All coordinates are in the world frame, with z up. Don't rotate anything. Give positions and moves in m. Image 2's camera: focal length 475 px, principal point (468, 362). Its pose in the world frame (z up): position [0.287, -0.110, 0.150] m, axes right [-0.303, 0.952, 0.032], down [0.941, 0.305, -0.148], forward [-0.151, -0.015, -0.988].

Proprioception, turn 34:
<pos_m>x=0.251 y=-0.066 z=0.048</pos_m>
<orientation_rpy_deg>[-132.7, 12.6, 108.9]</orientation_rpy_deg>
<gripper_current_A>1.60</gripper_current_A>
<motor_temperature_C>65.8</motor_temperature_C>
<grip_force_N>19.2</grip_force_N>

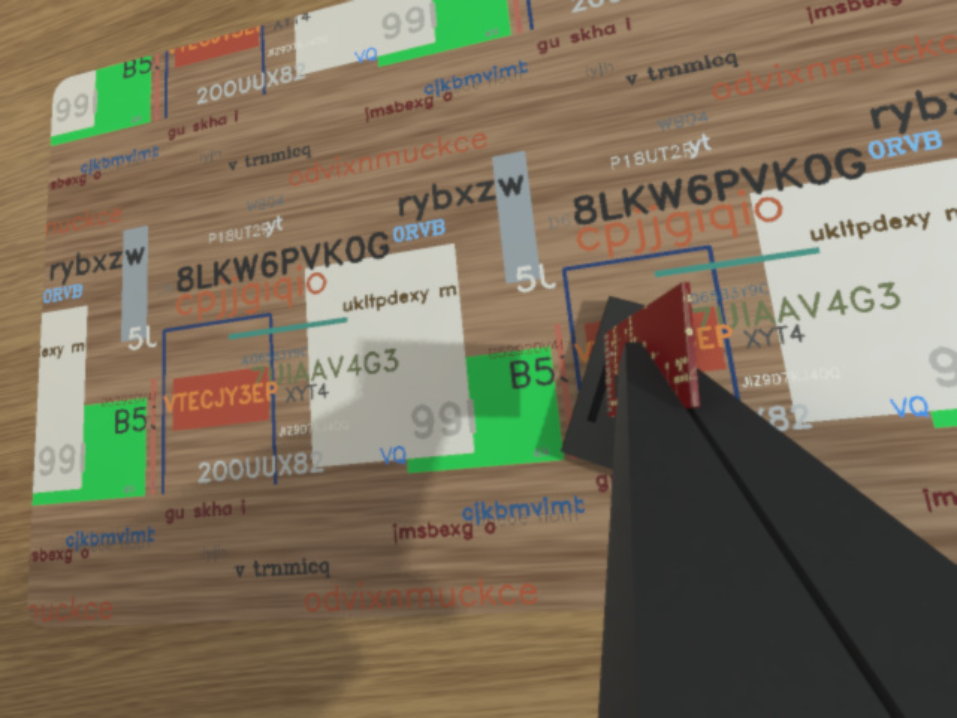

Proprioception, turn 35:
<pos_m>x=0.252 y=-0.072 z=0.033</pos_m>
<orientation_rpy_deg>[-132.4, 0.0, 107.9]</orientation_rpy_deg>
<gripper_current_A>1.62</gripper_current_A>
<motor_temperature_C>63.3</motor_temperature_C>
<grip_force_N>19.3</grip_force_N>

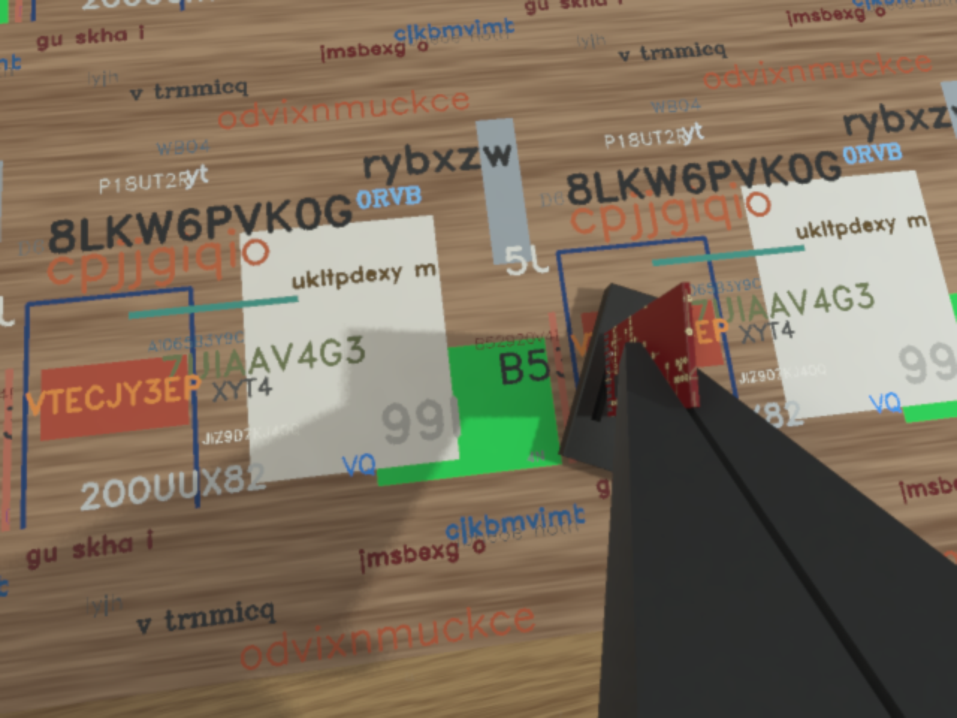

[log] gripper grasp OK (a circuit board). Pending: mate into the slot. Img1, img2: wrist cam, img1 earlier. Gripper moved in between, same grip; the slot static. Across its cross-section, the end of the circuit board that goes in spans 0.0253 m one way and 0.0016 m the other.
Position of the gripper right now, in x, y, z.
x=0.252 y=-0.072 z=0.033
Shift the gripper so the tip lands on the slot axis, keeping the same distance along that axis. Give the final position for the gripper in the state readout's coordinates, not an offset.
x=0.253 y=-0.072 z=0.033
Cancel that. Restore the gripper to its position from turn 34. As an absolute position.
x=0.251 y=-0.066 z=0.048
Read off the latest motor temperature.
63.3 C
